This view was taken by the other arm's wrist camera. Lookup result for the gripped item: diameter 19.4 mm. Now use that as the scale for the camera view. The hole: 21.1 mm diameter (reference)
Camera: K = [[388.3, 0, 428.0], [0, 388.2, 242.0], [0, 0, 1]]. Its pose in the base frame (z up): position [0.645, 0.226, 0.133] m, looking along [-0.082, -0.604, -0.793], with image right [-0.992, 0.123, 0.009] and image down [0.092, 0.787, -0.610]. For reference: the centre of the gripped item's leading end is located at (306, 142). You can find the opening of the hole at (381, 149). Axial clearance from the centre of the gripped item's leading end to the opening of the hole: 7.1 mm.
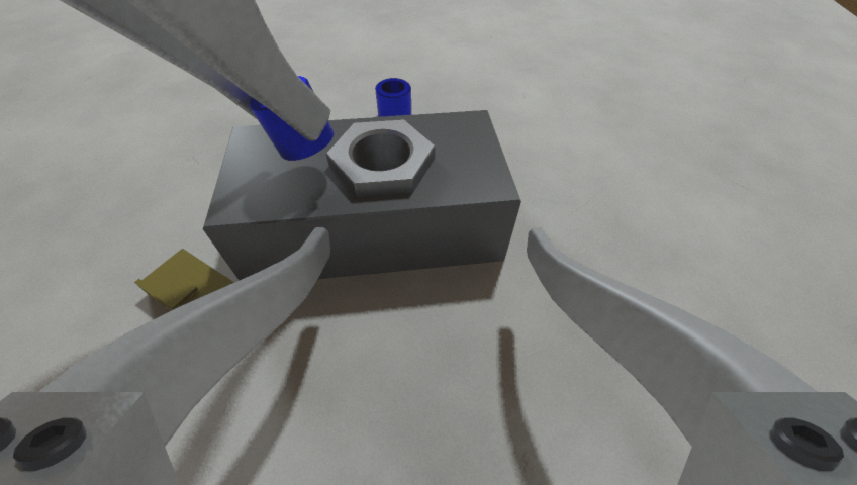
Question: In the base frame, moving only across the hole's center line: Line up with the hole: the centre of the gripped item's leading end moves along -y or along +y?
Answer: -y
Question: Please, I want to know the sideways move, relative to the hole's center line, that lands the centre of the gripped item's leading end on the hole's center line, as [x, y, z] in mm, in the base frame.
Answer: [-24.3, -2.6, 0.0]
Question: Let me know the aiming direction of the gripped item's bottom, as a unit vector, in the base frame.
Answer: [-0.25, 0.11, -0.96]
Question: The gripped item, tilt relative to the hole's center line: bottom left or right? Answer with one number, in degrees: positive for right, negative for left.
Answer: +13
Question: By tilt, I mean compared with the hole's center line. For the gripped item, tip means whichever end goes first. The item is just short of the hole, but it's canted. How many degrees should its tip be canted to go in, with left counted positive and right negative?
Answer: +13°
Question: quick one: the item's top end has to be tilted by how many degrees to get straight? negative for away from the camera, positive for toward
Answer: +8°
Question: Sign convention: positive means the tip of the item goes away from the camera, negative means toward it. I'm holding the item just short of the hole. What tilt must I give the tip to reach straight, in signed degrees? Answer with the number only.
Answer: 8
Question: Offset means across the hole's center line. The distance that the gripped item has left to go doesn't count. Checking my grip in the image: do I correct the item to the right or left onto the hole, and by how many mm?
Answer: Right, 24.4 mm
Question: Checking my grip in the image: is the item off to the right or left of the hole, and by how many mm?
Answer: Left, 24.4 mm
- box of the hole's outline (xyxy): [351, 130, 410, 168]
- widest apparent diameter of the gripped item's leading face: 58 px
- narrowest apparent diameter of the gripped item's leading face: 27 px
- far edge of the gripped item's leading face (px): (307, 128)
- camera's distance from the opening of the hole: 14.4 cm
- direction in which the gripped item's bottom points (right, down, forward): [0.25, 0.65, 0.72]
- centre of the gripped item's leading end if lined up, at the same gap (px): (379, 132)
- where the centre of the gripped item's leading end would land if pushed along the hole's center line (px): (311, 158)
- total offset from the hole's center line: 24.5 mm
